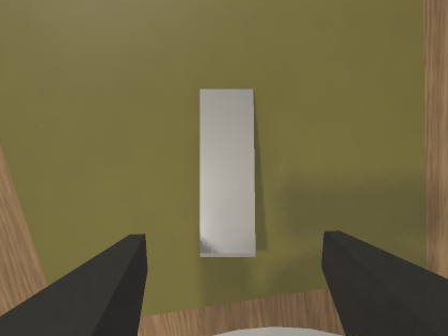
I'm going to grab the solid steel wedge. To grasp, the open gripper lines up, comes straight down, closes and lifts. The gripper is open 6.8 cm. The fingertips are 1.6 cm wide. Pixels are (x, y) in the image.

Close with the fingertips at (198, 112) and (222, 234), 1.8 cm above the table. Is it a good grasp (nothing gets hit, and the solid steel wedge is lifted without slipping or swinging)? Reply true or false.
false
